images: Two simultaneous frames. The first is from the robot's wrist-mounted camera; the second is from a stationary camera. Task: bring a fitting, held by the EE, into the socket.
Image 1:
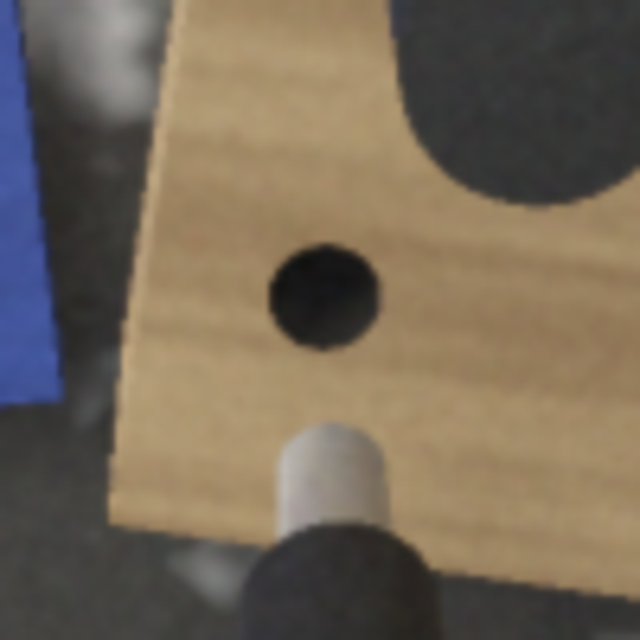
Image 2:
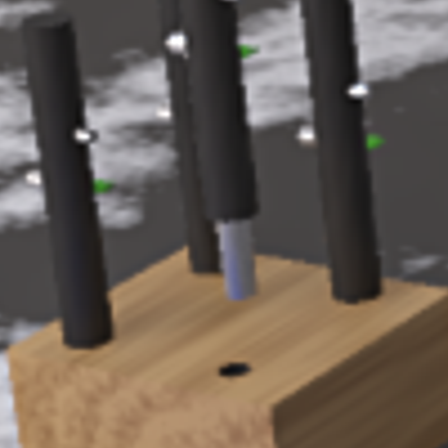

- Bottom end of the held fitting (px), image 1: [332, 471]
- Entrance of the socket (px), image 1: [324, 297]
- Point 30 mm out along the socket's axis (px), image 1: [338, 520]
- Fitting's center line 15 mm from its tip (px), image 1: [339, 595]
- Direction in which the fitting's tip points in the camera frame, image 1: [0.03, -0.48, 0.88]
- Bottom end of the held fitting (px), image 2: [242, 293]
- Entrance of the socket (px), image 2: [234, 370]
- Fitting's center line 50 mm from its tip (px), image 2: [212, 46]
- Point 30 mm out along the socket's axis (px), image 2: [216, 225]
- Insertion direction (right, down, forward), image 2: [0.10, 0.95, 0.30]
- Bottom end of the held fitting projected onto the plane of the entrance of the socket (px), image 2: [251, 372]
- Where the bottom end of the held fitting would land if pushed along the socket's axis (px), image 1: [325, 355]

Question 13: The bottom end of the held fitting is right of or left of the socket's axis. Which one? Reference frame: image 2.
Right

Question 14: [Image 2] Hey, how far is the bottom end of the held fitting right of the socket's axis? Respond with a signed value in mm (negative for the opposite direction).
3

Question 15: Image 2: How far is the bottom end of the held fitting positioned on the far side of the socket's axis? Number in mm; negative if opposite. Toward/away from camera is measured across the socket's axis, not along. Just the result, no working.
-2

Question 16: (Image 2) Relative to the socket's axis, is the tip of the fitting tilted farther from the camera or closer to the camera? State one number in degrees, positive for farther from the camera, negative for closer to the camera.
0
